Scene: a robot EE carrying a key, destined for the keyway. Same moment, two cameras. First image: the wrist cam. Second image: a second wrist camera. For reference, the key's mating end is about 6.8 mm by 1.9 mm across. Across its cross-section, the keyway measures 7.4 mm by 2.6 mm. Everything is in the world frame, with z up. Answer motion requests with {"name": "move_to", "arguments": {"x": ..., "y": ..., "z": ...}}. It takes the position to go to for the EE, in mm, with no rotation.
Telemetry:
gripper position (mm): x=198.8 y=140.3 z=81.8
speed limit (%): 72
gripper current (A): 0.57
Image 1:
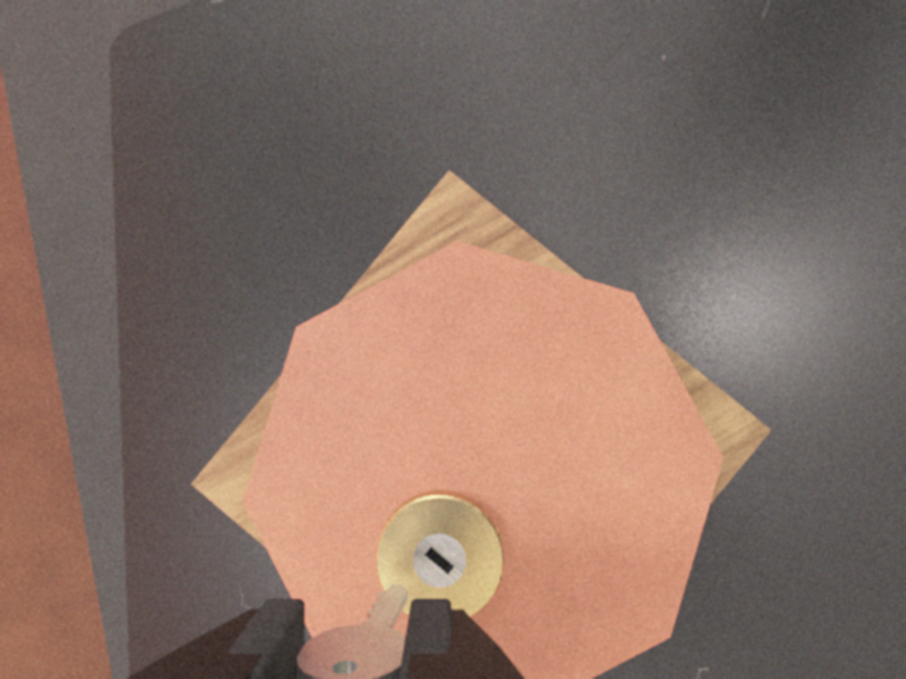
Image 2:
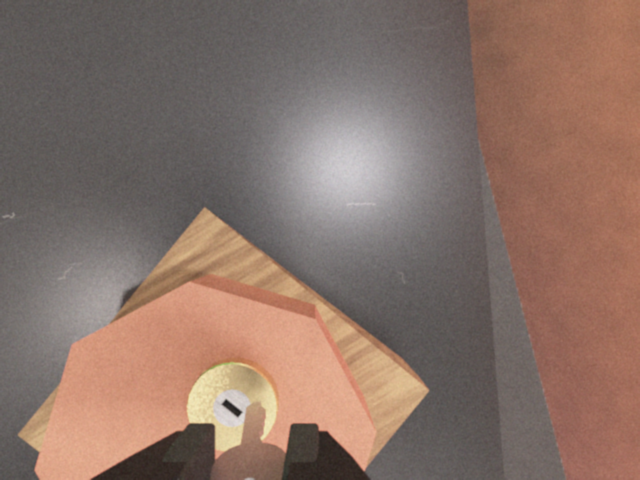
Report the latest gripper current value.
0.57 A
